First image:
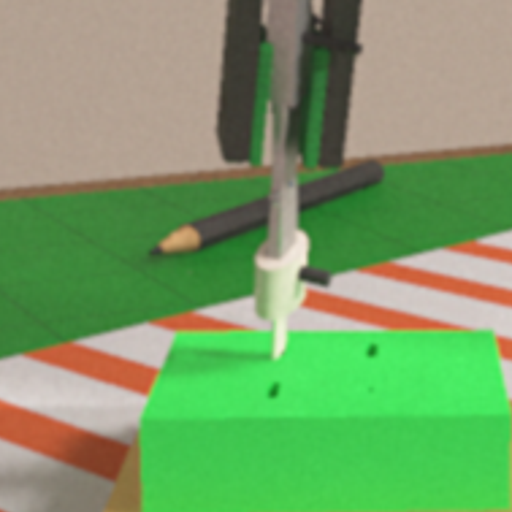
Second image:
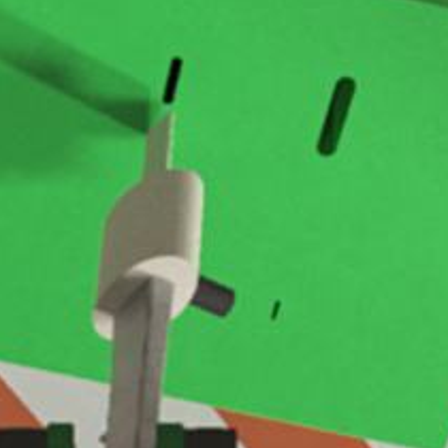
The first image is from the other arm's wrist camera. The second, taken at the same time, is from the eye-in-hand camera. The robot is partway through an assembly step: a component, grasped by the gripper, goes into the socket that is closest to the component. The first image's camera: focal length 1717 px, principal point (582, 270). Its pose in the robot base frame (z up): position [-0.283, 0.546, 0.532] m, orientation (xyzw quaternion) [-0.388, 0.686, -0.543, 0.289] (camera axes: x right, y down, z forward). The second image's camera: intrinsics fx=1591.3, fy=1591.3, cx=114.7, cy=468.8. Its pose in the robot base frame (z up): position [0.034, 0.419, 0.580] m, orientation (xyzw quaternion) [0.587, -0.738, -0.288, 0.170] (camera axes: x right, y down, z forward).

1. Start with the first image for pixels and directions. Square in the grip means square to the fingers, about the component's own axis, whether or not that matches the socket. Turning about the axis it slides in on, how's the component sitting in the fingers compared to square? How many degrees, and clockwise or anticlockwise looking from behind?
30 degrees clockwise

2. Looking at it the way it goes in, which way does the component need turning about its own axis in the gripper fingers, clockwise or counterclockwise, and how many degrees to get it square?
30° counterclockwise

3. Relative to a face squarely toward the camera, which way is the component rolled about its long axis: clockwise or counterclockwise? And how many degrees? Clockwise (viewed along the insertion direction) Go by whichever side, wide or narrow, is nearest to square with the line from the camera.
Hard to tell from this view: probably between 51° clockwise and 3° clockwise. A closer look or another angle would help.

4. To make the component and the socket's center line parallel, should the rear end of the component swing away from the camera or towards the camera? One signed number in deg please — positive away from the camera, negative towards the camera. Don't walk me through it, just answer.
+18

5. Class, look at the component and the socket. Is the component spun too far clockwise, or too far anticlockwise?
clockwise

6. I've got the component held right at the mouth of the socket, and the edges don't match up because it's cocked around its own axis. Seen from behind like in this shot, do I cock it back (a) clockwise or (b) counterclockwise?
b

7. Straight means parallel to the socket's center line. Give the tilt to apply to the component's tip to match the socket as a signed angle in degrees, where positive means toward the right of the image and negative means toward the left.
+2°

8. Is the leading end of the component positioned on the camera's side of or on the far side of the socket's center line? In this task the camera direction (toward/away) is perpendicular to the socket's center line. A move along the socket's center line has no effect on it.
Camera's side
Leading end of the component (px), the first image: (278, 353)
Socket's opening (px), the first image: (281, 350)
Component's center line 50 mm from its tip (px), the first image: (287, 80)
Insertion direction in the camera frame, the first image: [-0.03, 0.97, 0.24]
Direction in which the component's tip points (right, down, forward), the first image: [-0.12, 0.84, 0.52]
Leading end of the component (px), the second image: (159, 125)
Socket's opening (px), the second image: (172, 80)
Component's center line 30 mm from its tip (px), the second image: (135, 395)
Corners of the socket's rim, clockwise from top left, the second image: (171, 55), (184, 58), (172, 105), (160, 103)
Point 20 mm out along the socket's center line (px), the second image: (157, 190)
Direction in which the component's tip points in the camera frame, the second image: [0.08, -0.84, 0.54]
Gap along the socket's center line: 0.8 mm
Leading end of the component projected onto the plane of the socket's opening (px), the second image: (160, 121)
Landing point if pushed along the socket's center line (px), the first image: (278, 357)

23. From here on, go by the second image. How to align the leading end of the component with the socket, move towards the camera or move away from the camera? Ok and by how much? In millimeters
Towards, 4.0 mm

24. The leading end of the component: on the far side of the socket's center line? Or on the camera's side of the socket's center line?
Far side

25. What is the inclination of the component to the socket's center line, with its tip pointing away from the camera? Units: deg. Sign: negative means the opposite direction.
-18

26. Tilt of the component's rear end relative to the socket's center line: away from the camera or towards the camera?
Away
